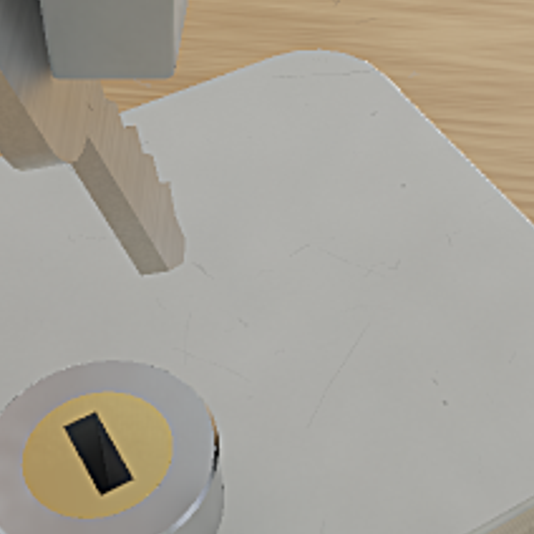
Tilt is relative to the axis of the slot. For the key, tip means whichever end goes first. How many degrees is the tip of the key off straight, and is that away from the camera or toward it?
4°, away from the camera

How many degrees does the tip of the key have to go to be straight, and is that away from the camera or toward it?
4°, toward the camera

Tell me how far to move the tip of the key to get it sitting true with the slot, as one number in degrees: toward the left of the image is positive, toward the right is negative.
16°

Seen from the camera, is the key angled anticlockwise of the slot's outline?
No

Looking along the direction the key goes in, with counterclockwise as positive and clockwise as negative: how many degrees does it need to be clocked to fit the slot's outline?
32°

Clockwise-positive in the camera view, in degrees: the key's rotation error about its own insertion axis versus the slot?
32°

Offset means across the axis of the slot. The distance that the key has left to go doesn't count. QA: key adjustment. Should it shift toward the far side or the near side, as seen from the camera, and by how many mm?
Near side, 4.8 mm

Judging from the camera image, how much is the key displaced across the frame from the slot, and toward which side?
9.3 mm toward the right

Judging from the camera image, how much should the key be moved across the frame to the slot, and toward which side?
9.3 mm toward the left

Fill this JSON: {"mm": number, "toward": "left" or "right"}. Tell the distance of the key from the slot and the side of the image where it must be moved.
{"mm": 9.3, "toward": "left"}
